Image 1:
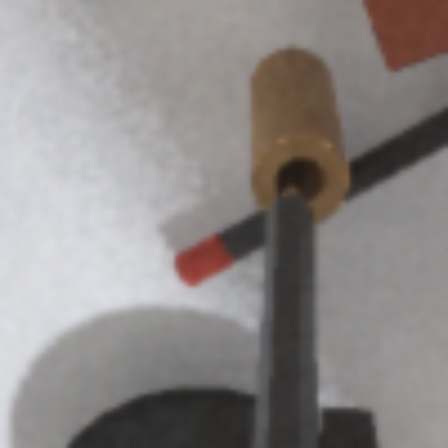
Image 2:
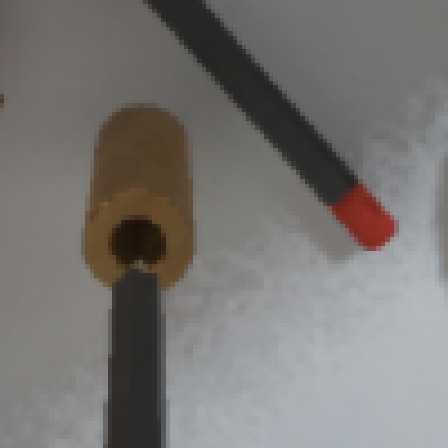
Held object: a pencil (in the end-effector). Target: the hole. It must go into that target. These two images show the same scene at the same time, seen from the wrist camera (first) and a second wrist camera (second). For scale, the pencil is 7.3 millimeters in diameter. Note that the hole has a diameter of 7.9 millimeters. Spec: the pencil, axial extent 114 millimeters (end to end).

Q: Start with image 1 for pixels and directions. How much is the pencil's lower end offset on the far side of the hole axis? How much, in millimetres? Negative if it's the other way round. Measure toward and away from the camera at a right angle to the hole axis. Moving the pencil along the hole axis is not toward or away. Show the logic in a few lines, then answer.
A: Image 1: leading end at (291, 187), hole at (300, 182)
Image 2: leading end at (138, 263), hole at (138, 245)
Let g be the gap along the axis, d the offset away from image 1's camera, and s the offset to the right in image 1
s ≈ -1.5 mm
In image 1 it looks 0.8 mm out along the axis: 0.38 g + 0.93 d + 0.01 s = 0.8
In image 2 it looks 2.5 mm out along the axis: 0.33 g - 0.28 d - 0.9 s = 2.5
Solving: g = 3.1 mm, d = -0.4 mm
Final answer: -0.4
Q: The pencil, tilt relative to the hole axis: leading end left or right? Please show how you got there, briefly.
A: Leading end at (291, 187)
50 mm back along its center line: (288, 335)
If it were straight, that would be at (302, 333)
The difference has a component of 14.1 px left
At about 7.76 px/mm, that's 14.1 / 7.76 = 1.8 mm
Its rear end leans asin(1.8 / 50) = 2° that way, so its leading end points right
Final answer: Right
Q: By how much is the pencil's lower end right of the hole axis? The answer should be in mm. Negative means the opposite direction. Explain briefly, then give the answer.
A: Leading end at (291, 187), hole at (300, 182)
Gap along the axis ≈ 3.0 mm
Pushed straight in, it lands at (290, 180)
Its miss has a component of 9.4 px left
Scale that way ≈ 6.17 px/mm
Offset = 9.4 / 6.17 = 1.5 mm
Final answer: -1.5
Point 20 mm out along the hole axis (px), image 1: (304, 232)
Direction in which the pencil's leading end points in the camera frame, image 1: [-0.03, -0.29, 0.96]
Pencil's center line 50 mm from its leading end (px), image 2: (136, 431)
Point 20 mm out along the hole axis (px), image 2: (136, 296)
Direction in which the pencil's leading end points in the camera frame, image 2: [-0.03, -0.29, 0.96]
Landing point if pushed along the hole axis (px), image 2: (138, 255)
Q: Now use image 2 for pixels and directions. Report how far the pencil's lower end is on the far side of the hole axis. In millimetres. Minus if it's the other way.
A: 1.6
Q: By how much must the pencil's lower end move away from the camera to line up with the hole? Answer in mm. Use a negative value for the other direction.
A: -1.6
